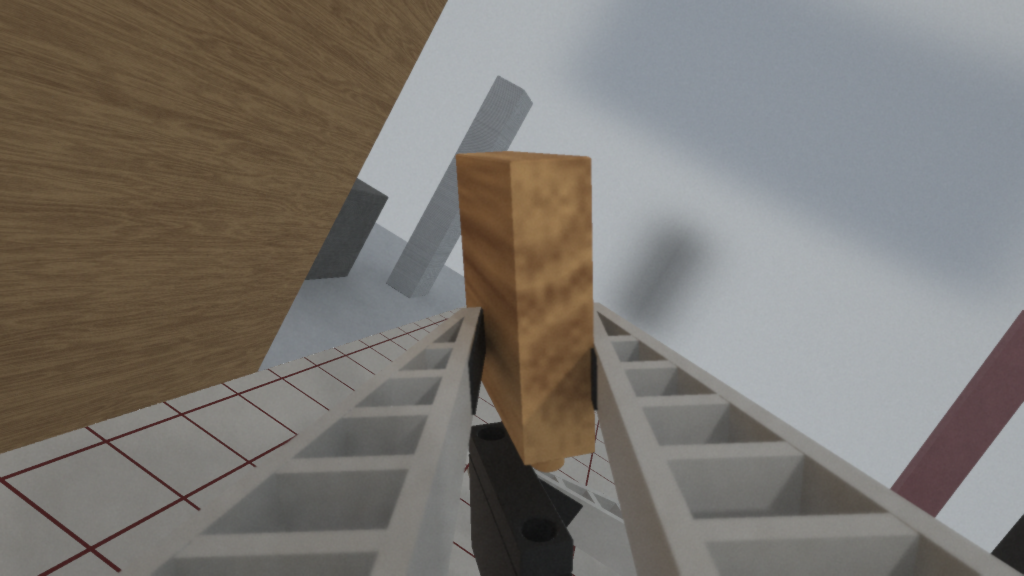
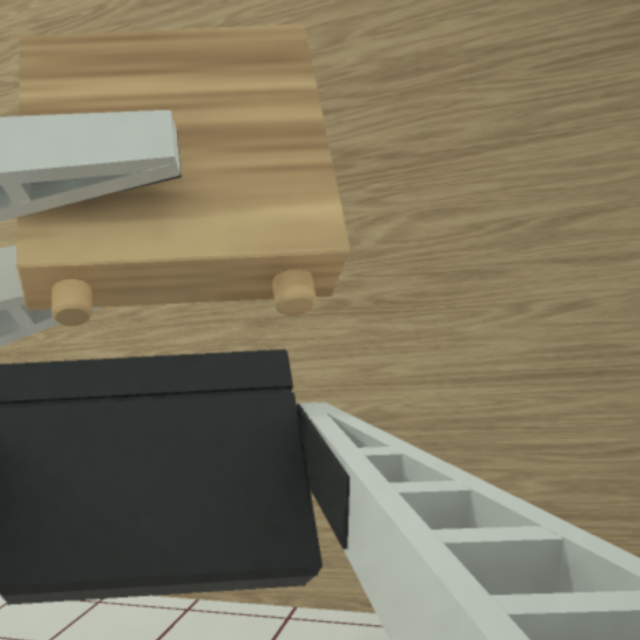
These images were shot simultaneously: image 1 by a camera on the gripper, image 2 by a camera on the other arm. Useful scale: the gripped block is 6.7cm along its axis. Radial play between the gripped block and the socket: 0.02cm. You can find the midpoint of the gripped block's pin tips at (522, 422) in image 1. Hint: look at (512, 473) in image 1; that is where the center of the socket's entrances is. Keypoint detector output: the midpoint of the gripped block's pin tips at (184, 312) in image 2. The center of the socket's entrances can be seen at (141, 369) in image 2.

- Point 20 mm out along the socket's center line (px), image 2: (134, 278)
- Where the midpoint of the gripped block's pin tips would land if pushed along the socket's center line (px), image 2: (188, 354)
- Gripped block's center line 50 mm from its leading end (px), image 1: (513, 228)
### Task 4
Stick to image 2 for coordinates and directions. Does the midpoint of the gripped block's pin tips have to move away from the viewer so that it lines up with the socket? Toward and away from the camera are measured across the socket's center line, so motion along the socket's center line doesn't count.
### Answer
Yes
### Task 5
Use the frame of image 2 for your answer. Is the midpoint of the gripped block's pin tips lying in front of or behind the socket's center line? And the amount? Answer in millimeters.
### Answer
In front, 4.3 mm
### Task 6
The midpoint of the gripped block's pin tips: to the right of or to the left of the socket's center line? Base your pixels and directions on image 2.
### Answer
Right
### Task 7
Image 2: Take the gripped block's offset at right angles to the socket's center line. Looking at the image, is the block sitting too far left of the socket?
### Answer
No
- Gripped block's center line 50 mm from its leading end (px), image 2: (166, 113)
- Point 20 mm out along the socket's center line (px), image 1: (511, 399)
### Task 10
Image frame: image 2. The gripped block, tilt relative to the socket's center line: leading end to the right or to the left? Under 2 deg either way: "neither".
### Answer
neither
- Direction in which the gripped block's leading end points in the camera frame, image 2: [0.05, 0.90, -0.44]
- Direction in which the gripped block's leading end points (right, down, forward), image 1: [0.05, 0.96, 0.26]
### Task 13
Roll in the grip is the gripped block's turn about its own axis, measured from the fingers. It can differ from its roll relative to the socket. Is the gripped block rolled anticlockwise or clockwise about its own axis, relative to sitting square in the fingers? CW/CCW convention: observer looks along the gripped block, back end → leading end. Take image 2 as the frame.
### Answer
Anticlockwise
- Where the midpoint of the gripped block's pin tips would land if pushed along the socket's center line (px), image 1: (522, 452)
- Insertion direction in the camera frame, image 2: [0.07, 0.91, -0.40]
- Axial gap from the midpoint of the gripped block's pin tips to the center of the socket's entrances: 8.8 mm
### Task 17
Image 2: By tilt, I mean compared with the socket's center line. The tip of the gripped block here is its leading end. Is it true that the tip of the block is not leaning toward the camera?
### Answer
No
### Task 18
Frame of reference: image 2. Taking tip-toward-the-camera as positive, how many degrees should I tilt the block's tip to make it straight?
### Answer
-2 degrees
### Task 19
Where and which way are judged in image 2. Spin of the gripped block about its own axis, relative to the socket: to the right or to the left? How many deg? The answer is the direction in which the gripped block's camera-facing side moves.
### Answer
Left, 1 deg
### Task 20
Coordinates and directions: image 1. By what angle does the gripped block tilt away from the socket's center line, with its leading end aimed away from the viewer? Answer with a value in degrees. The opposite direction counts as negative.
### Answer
-1
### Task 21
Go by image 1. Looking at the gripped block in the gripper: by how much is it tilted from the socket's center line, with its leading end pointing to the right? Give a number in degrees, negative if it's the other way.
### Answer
2
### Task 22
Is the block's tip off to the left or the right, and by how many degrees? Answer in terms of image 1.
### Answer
The right, 2°
